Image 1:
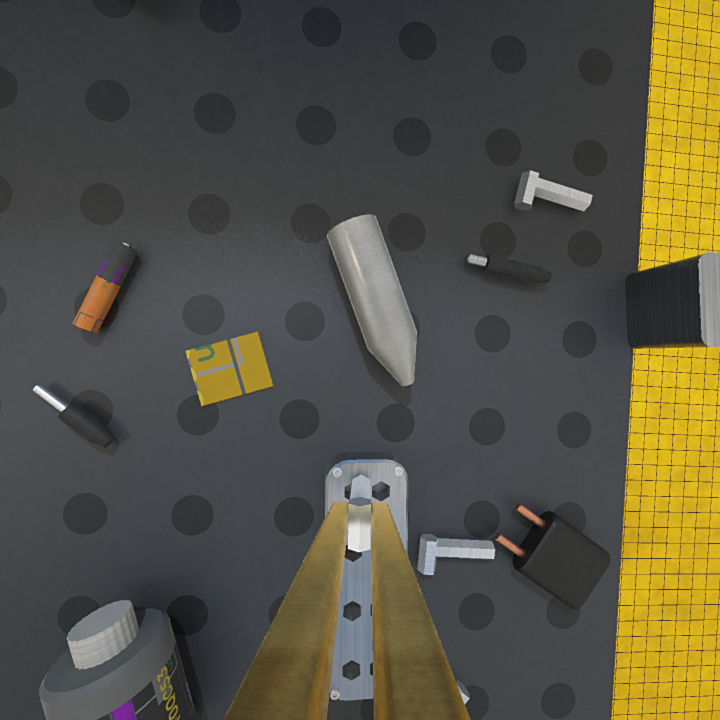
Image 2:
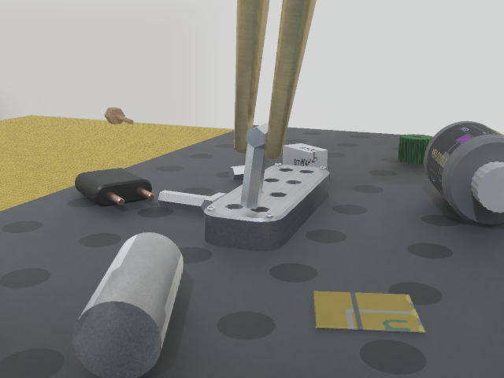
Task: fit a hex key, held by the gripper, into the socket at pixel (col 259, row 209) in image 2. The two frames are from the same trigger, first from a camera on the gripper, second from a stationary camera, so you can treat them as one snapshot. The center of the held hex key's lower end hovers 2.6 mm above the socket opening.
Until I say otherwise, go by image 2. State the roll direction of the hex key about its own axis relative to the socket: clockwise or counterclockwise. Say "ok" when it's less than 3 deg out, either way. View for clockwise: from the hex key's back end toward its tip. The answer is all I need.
ok
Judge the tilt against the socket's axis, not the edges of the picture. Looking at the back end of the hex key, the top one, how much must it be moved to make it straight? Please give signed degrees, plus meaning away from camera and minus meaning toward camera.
+3°
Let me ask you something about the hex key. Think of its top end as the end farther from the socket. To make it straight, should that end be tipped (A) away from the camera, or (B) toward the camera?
A
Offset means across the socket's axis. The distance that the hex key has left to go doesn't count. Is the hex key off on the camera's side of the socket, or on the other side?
the camera's side
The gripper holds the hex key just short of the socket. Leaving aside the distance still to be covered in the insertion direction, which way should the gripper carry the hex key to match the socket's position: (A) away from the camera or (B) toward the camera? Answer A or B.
A
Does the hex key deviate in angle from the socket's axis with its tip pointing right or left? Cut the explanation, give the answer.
Left
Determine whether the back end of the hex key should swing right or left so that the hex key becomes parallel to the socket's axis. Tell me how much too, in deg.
7 deg left
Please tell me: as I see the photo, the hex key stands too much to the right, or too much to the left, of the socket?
Too much to the left
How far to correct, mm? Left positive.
-5 mm
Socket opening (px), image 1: (353,492)
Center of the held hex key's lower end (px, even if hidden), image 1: (361,484)
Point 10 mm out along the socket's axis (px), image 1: (355,499)
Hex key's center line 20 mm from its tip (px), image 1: (360,499)
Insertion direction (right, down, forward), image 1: [-0.10, -0.01, 0.99]
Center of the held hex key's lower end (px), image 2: (250,206)
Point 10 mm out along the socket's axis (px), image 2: (260,189)
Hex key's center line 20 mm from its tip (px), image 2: (255,166)
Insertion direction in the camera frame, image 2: [0.00, 0.97, 0.26]
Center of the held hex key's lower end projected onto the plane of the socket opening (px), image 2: (250,211)
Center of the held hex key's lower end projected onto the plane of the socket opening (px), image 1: (360,482)
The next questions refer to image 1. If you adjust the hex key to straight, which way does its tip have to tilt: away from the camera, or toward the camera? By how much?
Toward the camera, 2 degrees
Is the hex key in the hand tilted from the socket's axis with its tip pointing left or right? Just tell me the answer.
Right
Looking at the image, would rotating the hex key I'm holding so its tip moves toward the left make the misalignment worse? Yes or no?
No
